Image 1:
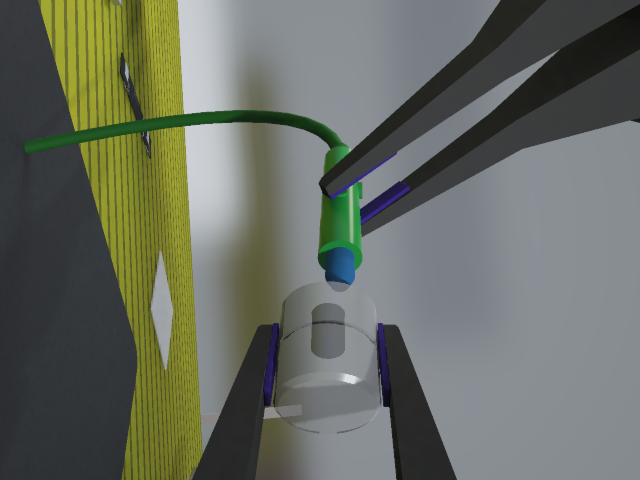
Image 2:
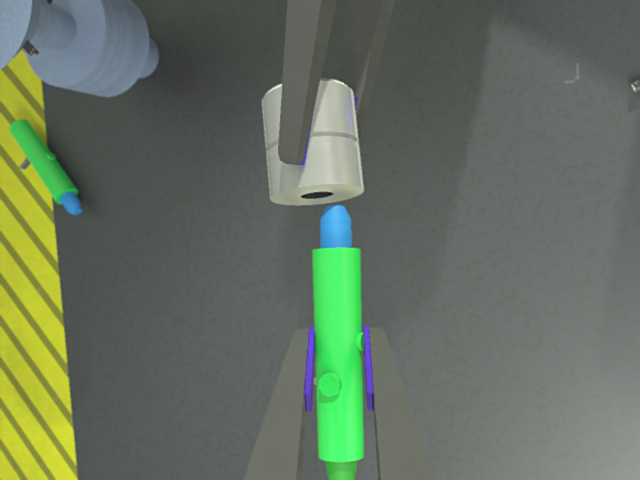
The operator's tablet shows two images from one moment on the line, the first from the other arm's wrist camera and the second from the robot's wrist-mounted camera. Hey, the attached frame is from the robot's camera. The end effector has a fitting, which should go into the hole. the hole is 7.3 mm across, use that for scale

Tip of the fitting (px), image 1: (339,285)
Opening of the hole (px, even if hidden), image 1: (328,314)
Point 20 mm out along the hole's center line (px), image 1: (329,251)
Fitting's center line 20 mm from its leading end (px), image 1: (340,230)
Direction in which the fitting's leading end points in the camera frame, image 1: [-0.03, 0.62, -0.78]
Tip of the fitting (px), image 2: (335,206)
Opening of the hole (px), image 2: (317,195)
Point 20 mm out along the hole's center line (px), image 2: (325,282)
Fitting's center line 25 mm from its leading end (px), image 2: (337,321)
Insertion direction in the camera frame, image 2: [-0.10, -0.99, 0.13]
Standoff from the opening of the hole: 4 mm
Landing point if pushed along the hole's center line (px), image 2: (333,189)
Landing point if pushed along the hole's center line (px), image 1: (340,298)
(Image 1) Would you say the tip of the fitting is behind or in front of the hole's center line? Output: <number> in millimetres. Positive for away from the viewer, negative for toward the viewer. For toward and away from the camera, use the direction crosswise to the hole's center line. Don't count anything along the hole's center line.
-5
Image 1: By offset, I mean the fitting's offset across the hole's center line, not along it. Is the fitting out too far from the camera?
No
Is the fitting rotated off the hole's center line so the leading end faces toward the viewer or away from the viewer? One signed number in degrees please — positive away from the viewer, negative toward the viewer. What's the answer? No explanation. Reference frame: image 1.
-5
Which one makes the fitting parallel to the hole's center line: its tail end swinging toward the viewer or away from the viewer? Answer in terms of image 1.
Toward
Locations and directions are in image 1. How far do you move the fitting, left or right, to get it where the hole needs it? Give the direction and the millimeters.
3 mm left
